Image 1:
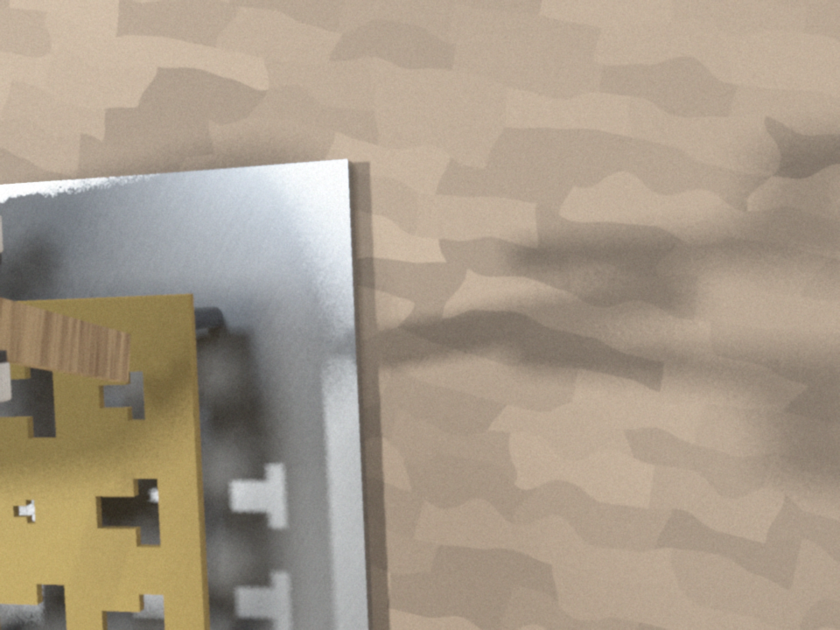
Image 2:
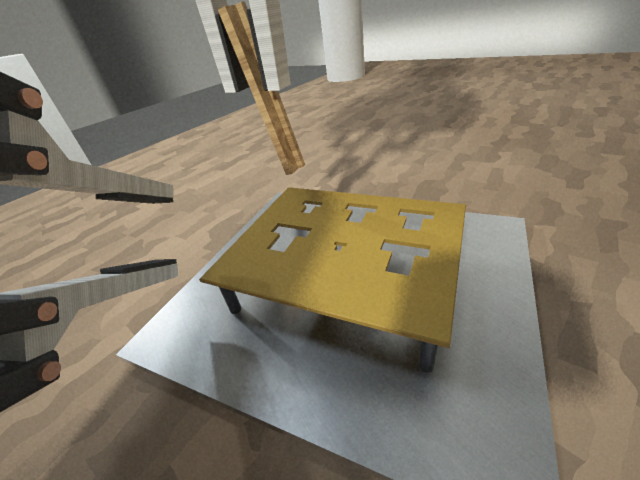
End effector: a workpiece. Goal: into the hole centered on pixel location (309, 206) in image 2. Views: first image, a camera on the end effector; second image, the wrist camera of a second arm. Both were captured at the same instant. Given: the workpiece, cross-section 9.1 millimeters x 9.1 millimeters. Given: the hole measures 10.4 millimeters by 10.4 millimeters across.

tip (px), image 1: (107, 358)
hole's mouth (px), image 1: (121, 396)
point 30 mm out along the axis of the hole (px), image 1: (30, 418)
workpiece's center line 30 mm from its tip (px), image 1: (3, 335)
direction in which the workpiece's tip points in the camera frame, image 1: [0.21, 0.17, 0.96]
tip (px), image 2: (293, 170)
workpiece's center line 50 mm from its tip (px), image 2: (248, 57)
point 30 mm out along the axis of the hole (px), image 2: (298, 147)
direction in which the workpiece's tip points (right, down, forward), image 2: [0.31, 0.81, 0.50]
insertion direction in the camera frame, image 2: [0.13, 0.80, 0.59]
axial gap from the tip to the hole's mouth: 15.4 mm
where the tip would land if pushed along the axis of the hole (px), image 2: (299, 197)
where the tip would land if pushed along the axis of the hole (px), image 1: (148, 352)
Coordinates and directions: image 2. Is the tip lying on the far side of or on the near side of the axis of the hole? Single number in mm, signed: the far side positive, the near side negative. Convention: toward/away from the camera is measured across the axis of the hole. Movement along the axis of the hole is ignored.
10.6
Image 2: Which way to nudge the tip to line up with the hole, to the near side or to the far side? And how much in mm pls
near side, 10.6 mm
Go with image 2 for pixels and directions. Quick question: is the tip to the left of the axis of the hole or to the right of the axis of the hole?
left
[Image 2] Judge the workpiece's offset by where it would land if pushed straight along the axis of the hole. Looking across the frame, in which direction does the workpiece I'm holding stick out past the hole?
To the left.
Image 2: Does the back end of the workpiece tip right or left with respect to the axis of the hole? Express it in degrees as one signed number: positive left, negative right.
10
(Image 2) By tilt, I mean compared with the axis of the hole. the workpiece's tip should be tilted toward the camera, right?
no
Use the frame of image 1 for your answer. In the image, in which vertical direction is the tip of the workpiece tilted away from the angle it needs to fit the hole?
Down
